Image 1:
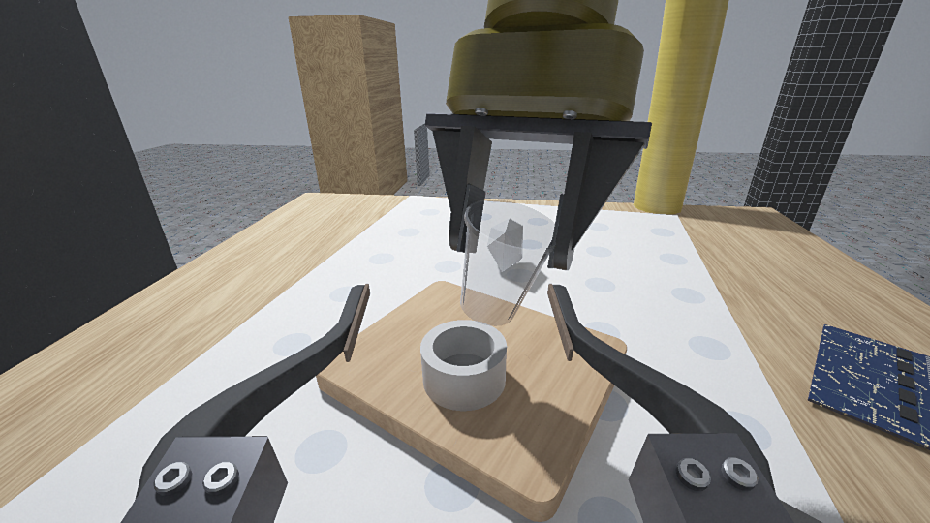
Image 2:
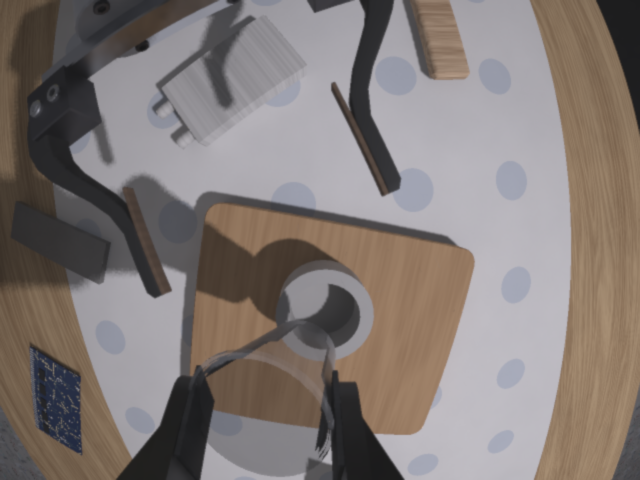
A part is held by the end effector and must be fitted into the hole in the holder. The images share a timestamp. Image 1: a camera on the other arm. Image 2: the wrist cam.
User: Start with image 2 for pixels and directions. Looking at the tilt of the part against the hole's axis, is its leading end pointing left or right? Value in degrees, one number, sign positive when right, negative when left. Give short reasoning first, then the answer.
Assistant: Leading end at [301, 352]
30 mm back along its center line: [273, 395]
If it were straight, that would be at [299, 399]
The difference has a component of 26.3 px left
At about 3.58 px/mm, that's 26.3 / 3.58 = 7.3 mm
Its rear end leans asin(7.3 / 30) = 14° that way, so its leading end points right
=> 14

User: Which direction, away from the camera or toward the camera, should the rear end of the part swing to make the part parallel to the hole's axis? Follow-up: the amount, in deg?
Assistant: away, 2°

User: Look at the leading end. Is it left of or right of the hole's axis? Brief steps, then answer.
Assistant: Leading end at [301, 352], hole at [325, 317]
Gap along the axis ≈ 20.1 mm
Pushed straight in, it lands at [302, 331]
Its miss has a component of 23.5 px left
Scale that way ≈ 2.43 px/mm
Offset = 23.5 / 2.43 = 9.7 mm
=> left

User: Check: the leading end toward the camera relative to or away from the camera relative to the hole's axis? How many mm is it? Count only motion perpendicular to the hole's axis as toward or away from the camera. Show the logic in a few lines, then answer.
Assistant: Image 2: leading end at [301, 352], hole at [325, 317]
Image 1: leading end at [487, 306], hole at [463, 344]
Let g be the gap along the axis, d the offset away from image 2's camera, and s the offset to the right in image 2
s ≈ -9.7 mm
In image 2 it looks 11.5 mm out along the axis: 0.35 g + 0.93 d + 0.09 s = 11.5
In image 1 it looks 16.7 mm out along the axis: 0.78 g + 0.58 d + 0.23 s = 16.7
Solving: g = 20.0 mm, d = 5.8 mm
=> away, 5.8 mm

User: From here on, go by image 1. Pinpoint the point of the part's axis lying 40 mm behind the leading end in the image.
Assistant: [511, 230]

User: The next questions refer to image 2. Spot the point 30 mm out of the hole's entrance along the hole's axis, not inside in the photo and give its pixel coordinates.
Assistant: [329, 349]

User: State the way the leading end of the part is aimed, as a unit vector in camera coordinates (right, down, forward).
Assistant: [0.21, -0.10, 0.97]

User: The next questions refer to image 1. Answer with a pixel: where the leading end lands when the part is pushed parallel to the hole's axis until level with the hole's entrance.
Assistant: [487, 342]

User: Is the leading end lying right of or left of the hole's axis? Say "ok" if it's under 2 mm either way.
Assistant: right

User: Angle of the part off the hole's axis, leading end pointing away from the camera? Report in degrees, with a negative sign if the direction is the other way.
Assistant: 7

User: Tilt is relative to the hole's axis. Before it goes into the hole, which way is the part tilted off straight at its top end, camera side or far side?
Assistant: Camera side
